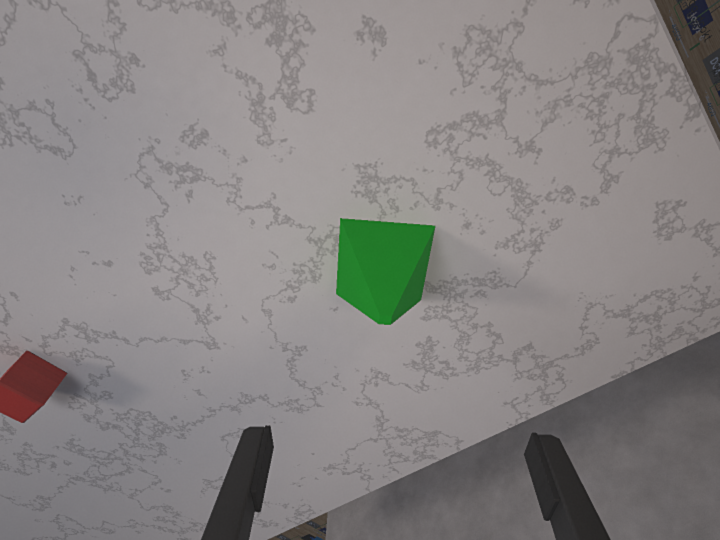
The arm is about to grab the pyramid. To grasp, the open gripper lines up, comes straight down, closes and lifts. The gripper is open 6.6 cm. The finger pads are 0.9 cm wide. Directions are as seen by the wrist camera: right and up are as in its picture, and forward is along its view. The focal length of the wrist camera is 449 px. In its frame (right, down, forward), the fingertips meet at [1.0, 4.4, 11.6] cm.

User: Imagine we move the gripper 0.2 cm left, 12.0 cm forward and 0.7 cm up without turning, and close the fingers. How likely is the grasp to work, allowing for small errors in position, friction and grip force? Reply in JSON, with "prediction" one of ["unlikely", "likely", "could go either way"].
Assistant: {"prediction": "unlikely"}

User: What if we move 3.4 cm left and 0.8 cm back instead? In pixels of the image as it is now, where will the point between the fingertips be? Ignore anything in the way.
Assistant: [264, 451]

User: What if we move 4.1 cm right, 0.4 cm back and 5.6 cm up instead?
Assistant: [565, 221]

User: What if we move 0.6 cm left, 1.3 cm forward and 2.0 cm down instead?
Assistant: [374, 491]
